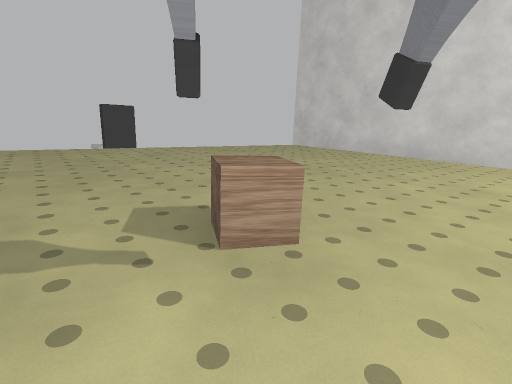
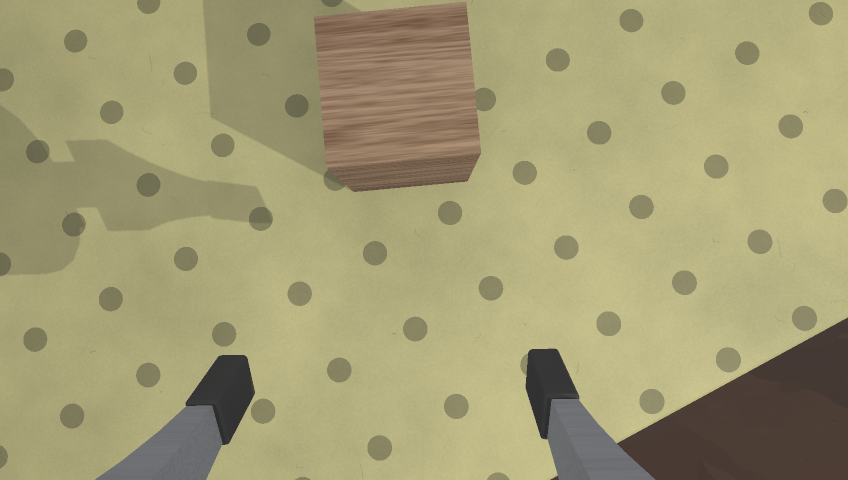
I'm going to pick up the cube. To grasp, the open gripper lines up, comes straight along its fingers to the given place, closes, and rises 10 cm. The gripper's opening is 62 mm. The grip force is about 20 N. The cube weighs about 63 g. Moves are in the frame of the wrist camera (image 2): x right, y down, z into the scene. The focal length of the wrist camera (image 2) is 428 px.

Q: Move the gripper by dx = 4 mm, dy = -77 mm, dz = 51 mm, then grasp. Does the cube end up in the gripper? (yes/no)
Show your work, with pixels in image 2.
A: Open fingertips: (321, 106) and (501, 101)
Their height above the table: 30 mm
Way in: clear.
The fingers overlap it by 21 mm from their tips.
Width at the pads: 47 mm
Once gripped, the pads press on it head-on.
Weight: about 63 g
Center of mass: (401, 110)
The pads can hold that.
Answer: yes

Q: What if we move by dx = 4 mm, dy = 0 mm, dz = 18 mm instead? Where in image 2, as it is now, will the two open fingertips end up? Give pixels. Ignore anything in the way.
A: (292, 353) and (524, 348)

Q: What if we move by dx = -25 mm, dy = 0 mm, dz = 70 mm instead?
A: (260, 317) and (419, 314)

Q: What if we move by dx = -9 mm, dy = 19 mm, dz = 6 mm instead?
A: (223, 444) and (482, 440)

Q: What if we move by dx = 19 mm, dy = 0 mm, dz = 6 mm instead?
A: (341, 366) and (599, 361)

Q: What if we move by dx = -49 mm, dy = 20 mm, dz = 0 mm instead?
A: (35, 460) and (307, 456)
